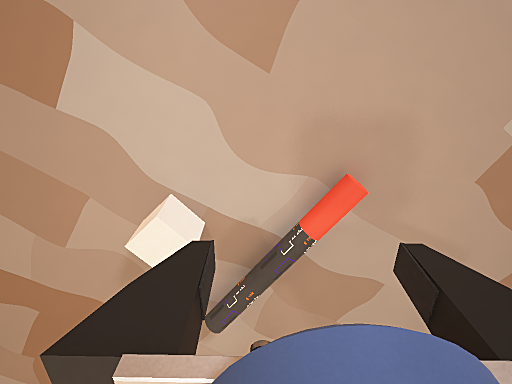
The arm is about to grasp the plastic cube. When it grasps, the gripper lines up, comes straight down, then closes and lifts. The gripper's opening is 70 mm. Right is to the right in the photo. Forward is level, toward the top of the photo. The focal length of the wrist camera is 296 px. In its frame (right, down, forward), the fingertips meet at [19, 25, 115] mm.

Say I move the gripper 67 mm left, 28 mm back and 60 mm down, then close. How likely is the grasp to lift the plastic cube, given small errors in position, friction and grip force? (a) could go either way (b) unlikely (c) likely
c

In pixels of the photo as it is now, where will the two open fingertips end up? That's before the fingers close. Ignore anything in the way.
[121, 230] and [235, 232]
